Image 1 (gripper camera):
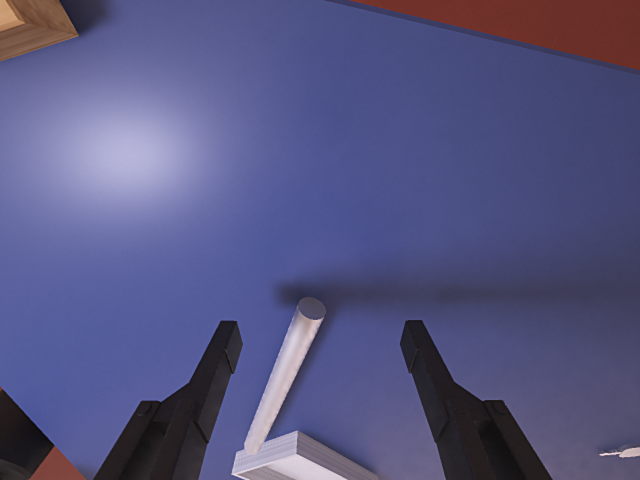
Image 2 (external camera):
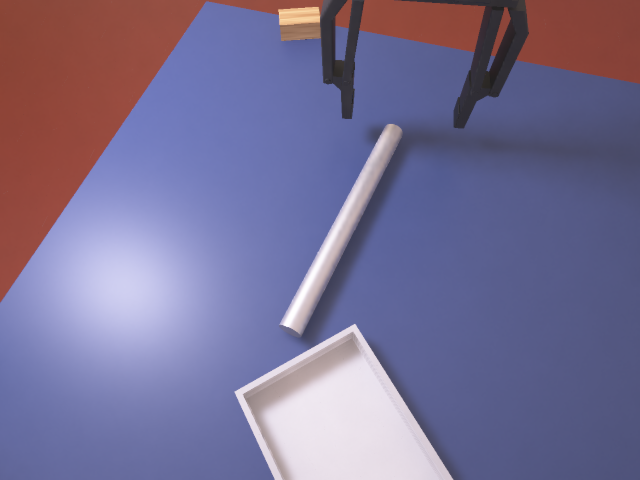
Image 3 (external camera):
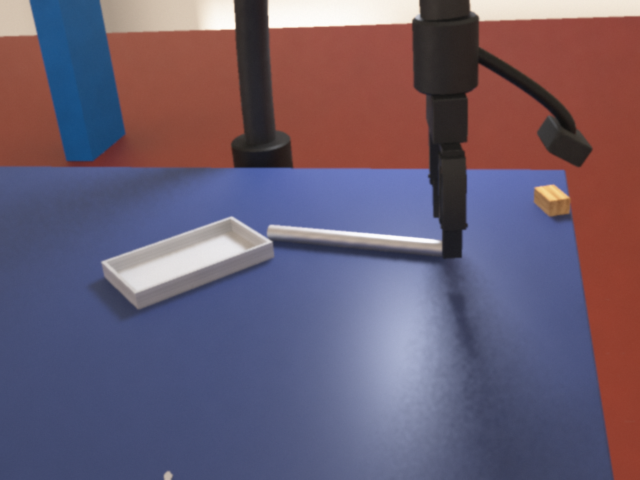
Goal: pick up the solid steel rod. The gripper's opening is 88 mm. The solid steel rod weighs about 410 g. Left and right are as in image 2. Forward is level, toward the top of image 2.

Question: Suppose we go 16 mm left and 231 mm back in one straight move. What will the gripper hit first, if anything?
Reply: Nothing
